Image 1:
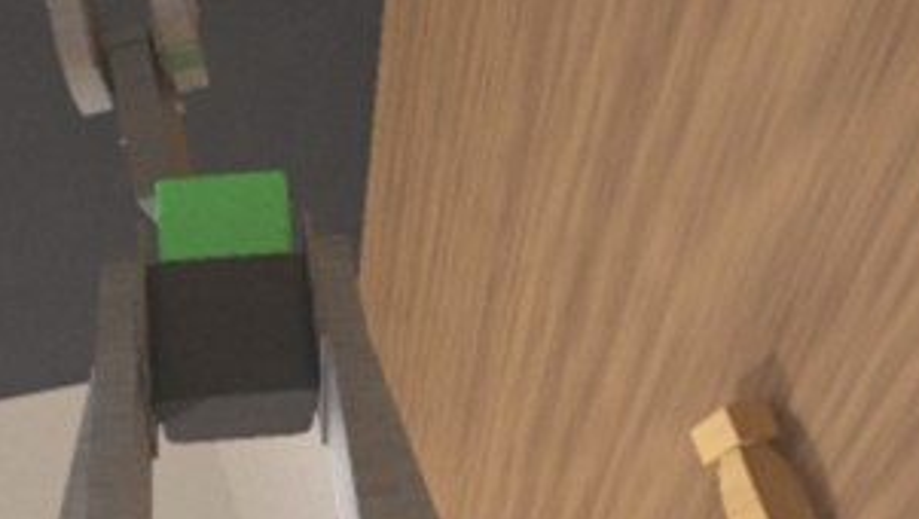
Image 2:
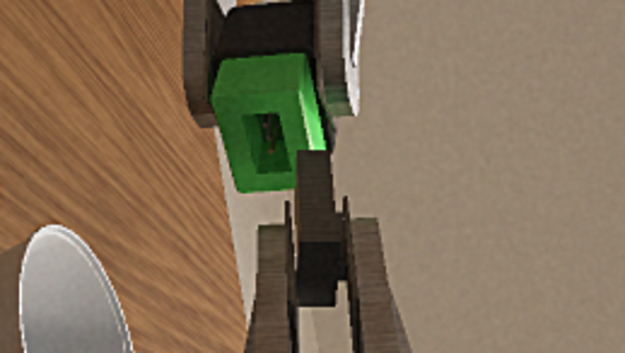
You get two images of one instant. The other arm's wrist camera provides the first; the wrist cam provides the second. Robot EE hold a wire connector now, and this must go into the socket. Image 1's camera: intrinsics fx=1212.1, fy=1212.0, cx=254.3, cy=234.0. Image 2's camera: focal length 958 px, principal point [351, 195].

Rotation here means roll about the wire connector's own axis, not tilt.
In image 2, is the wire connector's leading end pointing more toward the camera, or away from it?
Away
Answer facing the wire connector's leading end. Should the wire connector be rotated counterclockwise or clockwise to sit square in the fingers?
Clockwise
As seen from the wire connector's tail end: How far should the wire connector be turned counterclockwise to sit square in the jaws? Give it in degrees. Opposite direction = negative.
6
